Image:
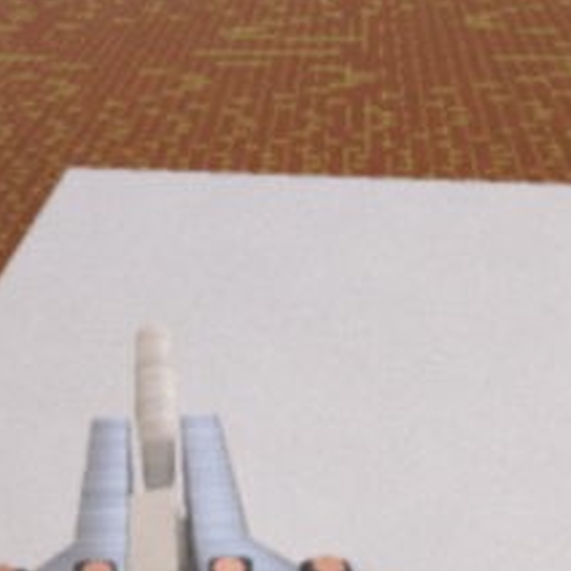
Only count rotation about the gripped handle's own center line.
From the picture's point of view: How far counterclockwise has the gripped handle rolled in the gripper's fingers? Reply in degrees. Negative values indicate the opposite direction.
12
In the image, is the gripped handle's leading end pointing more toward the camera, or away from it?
away
